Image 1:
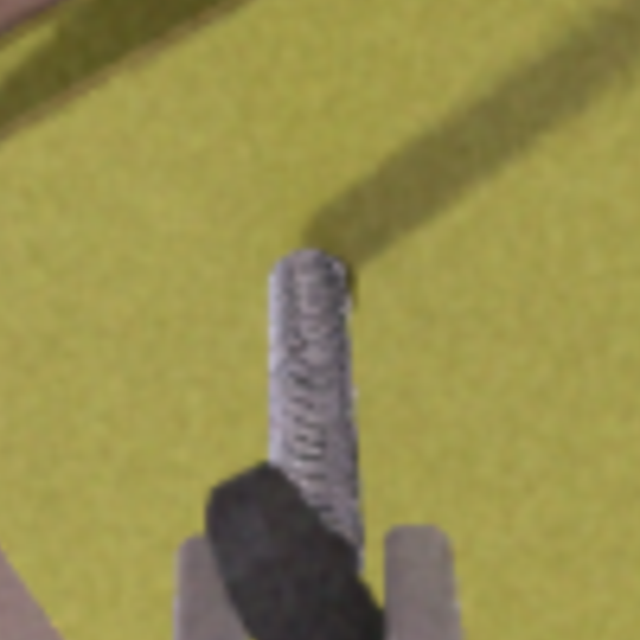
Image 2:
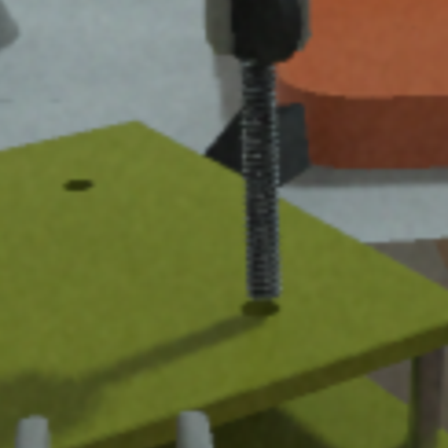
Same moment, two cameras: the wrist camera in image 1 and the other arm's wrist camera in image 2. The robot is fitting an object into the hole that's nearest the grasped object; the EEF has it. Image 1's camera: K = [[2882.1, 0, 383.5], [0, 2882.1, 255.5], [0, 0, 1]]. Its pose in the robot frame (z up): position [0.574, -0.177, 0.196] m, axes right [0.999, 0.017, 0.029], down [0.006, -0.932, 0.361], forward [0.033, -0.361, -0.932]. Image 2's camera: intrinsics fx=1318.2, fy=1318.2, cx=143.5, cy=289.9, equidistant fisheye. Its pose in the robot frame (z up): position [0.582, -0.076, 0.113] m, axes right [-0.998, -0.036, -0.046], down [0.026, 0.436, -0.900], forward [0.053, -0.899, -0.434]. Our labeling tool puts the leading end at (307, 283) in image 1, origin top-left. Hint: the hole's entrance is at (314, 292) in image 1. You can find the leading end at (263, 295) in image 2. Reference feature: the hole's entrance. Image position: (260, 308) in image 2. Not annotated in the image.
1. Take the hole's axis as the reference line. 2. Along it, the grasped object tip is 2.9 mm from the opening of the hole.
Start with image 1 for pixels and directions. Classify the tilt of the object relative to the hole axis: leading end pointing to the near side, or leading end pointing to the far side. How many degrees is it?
3° to the near side

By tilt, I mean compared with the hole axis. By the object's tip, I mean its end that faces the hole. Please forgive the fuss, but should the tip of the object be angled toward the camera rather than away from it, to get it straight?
No

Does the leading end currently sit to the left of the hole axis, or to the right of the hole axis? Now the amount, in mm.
0.4 mm left

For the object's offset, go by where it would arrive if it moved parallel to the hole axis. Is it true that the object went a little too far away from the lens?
No

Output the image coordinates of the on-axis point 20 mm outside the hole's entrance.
(316, 425)

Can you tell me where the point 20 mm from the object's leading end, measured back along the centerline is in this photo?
(312, 434)

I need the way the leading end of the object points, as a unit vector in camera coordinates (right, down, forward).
[-0.04, -0.41, 0.91]

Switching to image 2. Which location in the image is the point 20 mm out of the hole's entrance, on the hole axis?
(258, 177)

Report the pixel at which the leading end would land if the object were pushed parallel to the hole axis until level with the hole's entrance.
(263, 314)

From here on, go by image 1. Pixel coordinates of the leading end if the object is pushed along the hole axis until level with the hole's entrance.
(307, 265)

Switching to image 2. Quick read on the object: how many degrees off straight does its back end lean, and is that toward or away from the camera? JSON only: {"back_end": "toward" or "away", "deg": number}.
{"back_end": "away", "deg": 3}

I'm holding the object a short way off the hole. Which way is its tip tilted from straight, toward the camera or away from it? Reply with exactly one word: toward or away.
toward
